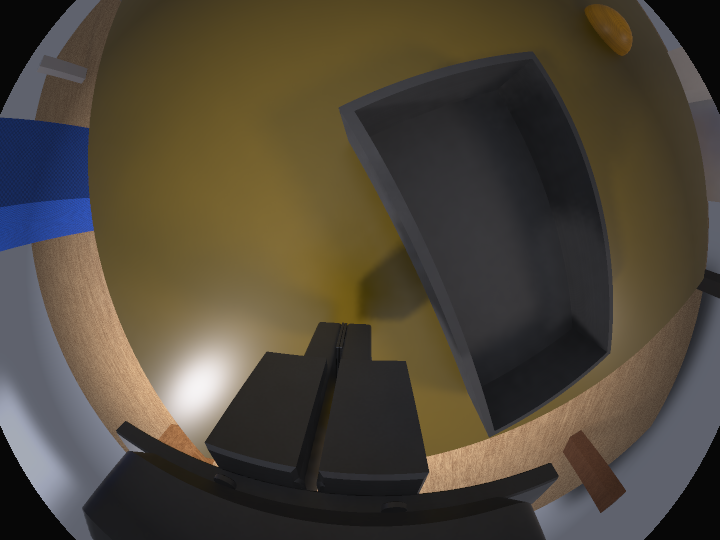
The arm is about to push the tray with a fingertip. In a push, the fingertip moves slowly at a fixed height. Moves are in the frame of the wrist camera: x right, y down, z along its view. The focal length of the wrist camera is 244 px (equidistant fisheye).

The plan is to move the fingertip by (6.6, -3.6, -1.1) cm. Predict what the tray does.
It slides along with almost no turn.

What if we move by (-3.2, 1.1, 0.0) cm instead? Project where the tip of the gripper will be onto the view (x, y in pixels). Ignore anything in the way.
(284, 360)

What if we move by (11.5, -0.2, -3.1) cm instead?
(572, 337)

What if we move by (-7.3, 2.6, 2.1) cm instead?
(237, 364)

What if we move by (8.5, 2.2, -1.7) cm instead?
(510, 381)

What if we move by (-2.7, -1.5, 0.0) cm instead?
(291, 312)

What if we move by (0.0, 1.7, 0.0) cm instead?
(345, 373)
